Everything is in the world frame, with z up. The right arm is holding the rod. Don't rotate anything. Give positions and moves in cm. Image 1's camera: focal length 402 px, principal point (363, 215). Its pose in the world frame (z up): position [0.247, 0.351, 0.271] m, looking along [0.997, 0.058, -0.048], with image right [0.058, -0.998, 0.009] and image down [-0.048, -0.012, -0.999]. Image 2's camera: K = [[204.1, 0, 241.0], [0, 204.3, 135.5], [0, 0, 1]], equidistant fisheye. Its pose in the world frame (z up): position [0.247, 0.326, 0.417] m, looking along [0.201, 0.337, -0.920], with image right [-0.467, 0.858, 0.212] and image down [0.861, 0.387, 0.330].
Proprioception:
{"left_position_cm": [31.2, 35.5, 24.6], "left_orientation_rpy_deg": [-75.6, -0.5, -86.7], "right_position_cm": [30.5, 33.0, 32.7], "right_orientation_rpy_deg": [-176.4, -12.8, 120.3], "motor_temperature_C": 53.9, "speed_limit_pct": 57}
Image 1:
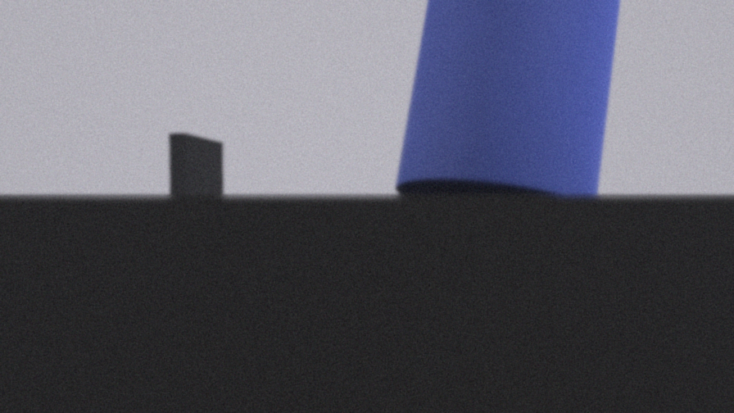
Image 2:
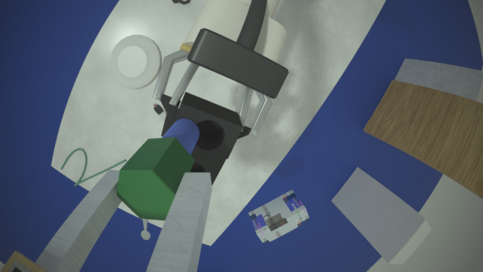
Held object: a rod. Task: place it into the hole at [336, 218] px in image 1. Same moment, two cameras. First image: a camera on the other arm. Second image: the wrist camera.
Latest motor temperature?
53.9 C
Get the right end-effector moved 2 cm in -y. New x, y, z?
[30.5, 31.0, 32.7]
